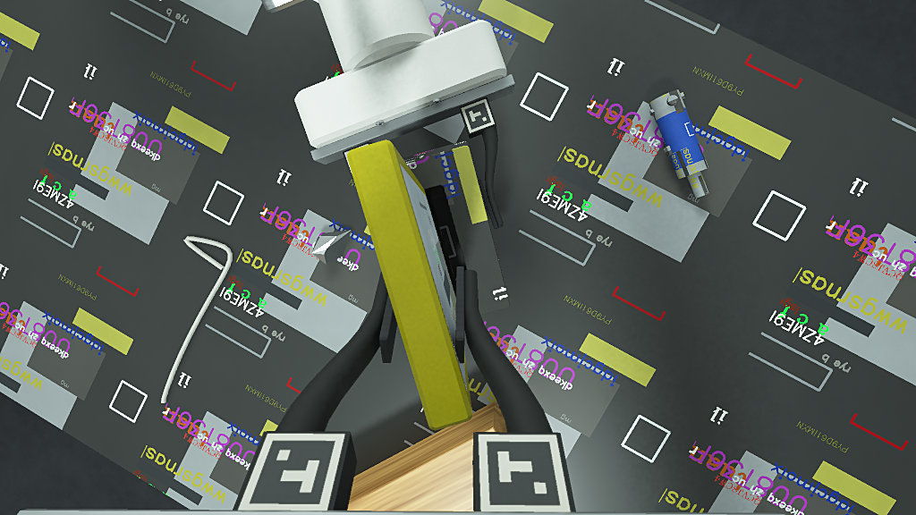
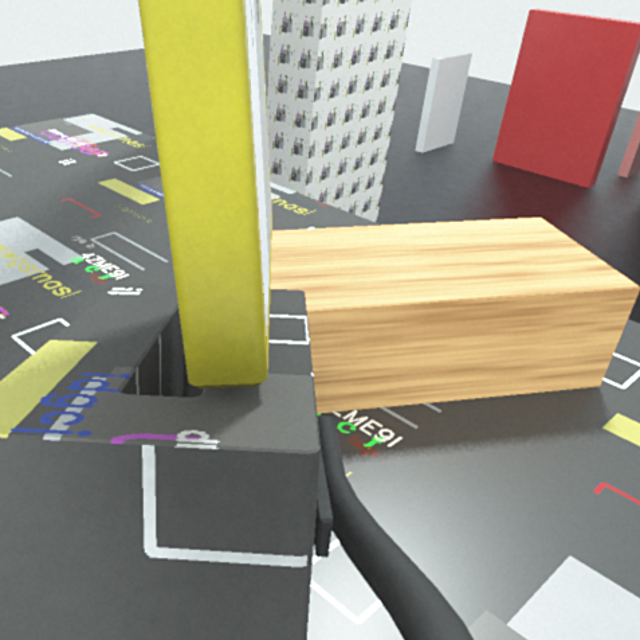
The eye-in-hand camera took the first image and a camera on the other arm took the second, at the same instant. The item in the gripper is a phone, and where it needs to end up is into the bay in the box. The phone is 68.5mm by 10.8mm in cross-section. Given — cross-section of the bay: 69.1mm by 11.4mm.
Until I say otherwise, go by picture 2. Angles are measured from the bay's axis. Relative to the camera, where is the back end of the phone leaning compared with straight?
Toward the camera

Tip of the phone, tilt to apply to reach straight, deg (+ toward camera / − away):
12°

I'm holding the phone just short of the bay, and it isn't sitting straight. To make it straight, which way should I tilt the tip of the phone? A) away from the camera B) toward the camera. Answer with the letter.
B

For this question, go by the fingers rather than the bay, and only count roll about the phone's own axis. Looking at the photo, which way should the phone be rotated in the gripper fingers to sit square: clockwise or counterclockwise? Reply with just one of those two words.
clockwise

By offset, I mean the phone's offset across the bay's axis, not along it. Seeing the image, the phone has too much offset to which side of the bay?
The right

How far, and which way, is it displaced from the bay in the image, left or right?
8.6 mm right

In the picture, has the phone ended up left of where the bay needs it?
No

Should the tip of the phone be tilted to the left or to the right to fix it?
The tip should be tilted to the left.

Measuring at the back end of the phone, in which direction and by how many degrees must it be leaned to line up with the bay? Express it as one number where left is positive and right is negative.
-6°

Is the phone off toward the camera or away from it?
toward
